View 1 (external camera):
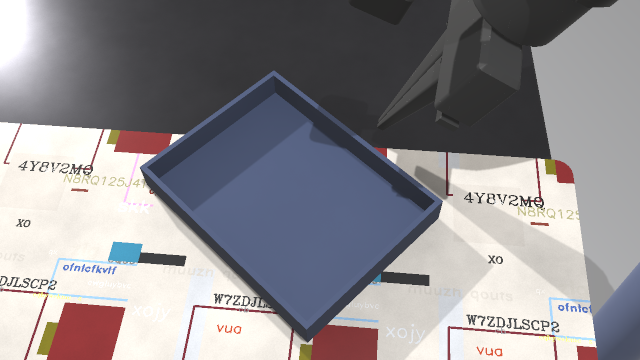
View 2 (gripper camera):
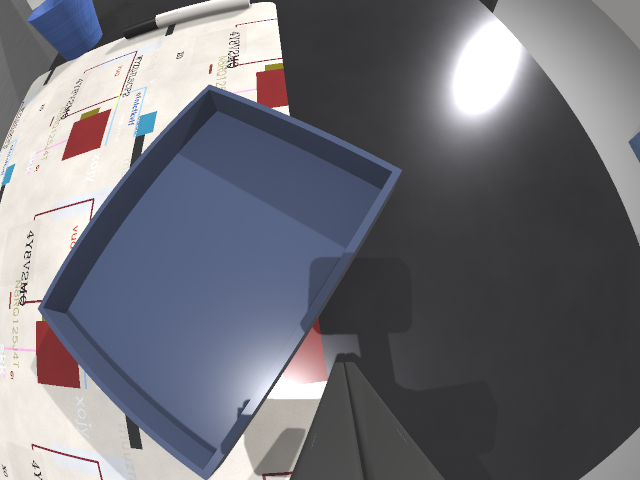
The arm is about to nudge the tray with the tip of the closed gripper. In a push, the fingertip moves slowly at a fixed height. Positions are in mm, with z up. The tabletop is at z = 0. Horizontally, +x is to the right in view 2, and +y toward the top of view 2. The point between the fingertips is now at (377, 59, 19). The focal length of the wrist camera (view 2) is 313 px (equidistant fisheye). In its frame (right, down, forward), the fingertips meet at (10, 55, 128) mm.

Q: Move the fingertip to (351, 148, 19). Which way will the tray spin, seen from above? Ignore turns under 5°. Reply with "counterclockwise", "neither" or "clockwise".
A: counterclockwise

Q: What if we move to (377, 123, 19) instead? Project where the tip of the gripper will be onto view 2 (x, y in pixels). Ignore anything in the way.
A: (341, 228)

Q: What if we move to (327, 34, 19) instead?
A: (230, 417)

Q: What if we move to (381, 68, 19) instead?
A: (351, 345)

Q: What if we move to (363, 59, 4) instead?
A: (312, 365)

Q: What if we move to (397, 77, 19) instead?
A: (387, 325)
